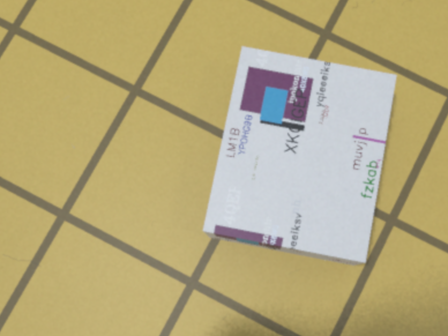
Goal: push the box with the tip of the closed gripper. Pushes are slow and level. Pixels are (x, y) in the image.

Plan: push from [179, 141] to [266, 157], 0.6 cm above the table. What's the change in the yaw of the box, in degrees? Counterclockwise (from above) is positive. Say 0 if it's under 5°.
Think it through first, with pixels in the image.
In the image, it goes mostly right.
The center of mass is at [299, 159].
The push's line passes through the center of mass.
Pushing right, through the center of mass, slides it with almost no turn.
Answer: 0
